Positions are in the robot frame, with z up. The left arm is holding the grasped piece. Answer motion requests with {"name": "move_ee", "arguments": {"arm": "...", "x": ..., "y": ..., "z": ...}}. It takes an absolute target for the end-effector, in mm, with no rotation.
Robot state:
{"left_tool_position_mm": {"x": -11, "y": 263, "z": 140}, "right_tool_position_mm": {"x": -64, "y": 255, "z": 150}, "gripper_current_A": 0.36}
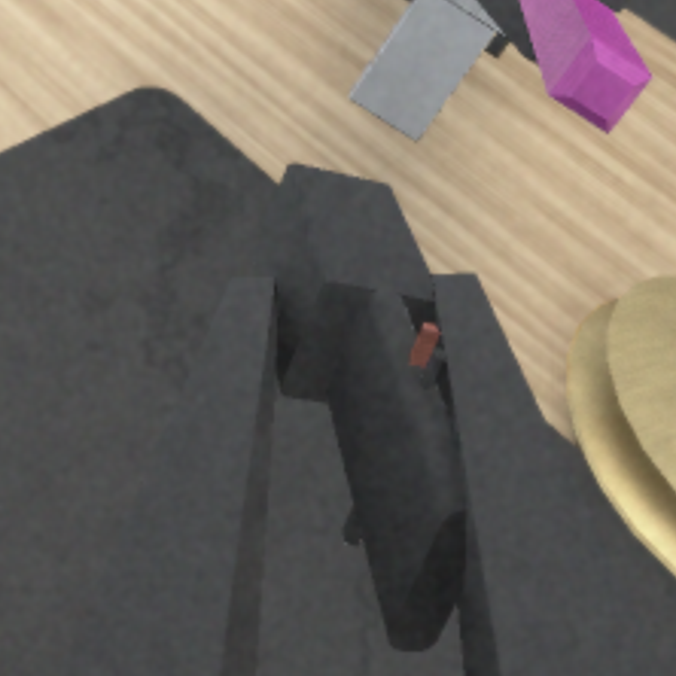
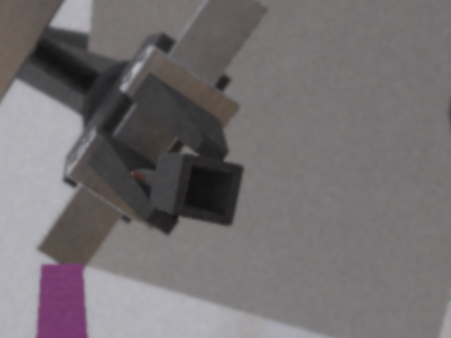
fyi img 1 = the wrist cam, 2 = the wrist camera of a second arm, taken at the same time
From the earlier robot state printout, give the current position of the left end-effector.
{"x": -11, "y": 263, "z": 140}
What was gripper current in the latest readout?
0.36 A
